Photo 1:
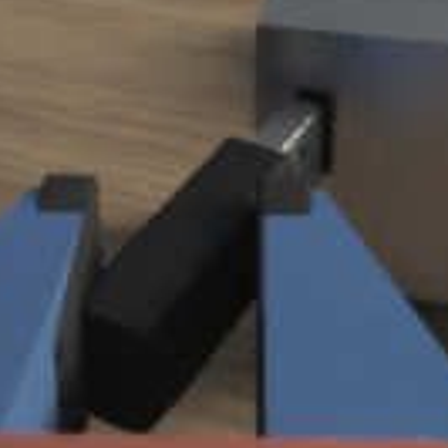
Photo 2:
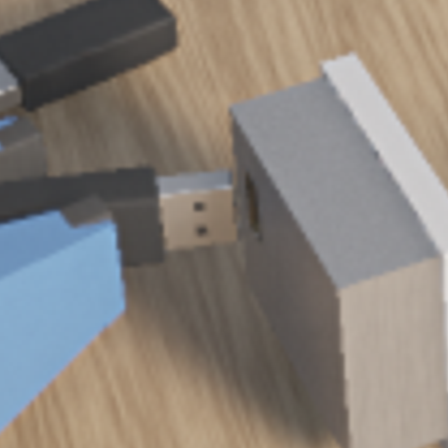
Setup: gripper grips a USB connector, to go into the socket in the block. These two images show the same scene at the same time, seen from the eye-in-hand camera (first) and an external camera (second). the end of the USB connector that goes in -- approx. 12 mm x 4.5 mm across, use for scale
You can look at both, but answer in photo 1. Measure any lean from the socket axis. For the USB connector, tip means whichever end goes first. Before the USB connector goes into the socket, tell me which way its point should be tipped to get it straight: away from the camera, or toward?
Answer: Away

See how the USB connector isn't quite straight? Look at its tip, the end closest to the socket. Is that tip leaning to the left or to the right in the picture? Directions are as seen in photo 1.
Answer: Right

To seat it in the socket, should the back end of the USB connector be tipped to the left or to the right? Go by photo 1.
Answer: right

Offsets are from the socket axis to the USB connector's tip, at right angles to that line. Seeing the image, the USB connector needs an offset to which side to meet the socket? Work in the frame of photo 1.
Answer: The right

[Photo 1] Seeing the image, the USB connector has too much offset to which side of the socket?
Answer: The left
